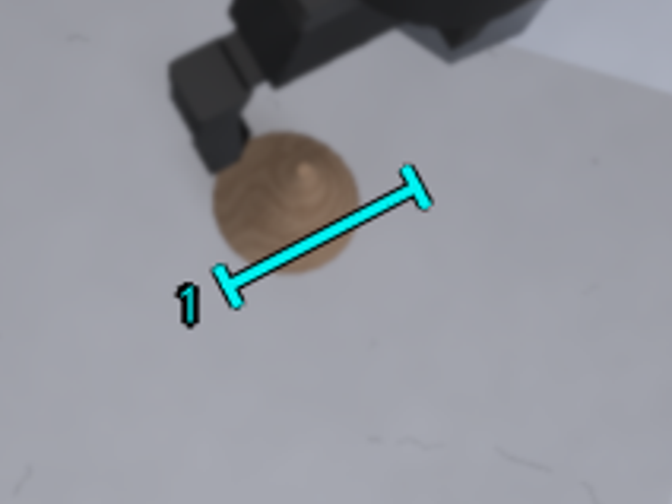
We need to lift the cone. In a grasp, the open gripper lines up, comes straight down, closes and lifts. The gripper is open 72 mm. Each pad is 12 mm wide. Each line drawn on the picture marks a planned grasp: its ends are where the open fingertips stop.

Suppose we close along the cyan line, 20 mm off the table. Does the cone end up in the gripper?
No.
